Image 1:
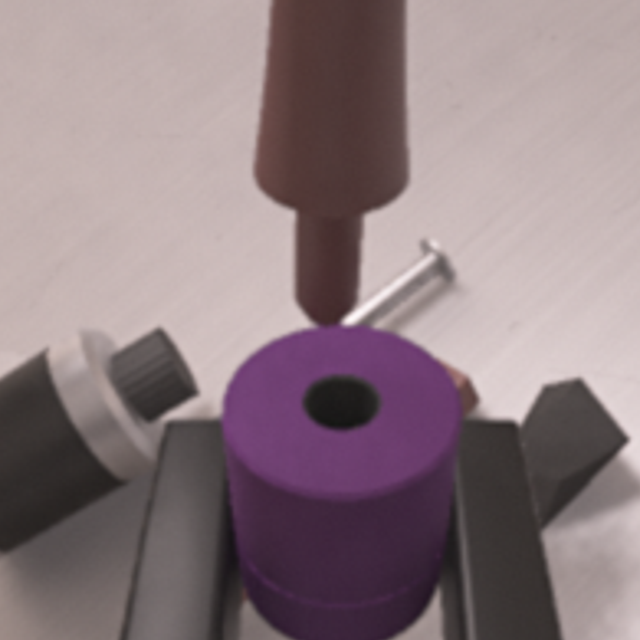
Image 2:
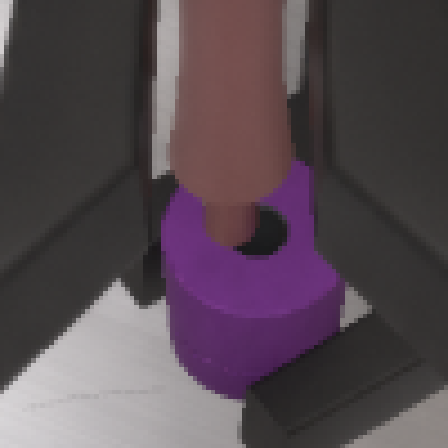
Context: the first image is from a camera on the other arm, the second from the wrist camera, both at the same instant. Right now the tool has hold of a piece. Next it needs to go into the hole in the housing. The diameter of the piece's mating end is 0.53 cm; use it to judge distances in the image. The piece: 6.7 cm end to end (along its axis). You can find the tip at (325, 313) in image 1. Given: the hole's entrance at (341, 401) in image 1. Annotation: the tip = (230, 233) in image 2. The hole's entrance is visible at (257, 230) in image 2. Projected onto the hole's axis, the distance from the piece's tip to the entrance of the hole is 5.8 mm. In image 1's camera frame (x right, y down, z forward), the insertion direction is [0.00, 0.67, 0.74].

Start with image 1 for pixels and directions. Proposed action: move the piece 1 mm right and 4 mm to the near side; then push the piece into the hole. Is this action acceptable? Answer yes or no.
No. Tilt the piece's rear end 2 degrees left, pivoting on its tip. Then make that move, and slide it straight in.
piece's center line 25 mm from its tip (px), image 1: (337, 38)
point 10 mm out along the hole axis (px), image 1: (342, 310)
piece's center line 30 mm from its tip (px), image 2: (231, 44)
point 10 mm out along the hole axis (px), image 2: (259, 181)
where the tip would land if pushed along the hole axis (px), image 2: (229, 260)
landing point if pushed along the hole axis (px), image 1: (326, 364)
